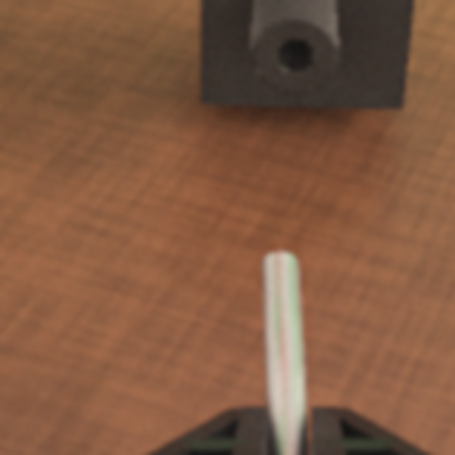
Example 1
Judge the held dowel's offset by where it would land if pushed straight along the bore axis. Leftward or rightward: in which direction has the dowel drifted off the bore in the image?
Leftward

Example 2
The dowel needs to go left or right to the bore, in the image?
Right

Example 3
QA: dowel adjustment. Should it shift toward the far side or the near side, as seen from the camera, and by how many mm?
Near side, 4.9 mm

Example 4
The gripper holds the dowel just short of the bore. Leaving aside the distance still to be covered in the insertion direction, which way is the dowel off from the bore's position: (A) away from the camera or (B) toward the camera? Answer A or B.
A

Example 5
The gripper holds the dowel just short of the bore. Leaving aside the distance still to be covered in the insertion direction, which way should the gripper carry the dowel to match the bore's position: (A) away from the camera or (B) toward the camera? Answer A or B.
B

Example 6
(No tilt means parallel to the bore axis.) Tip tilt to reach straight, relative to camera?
3° away from the camera.
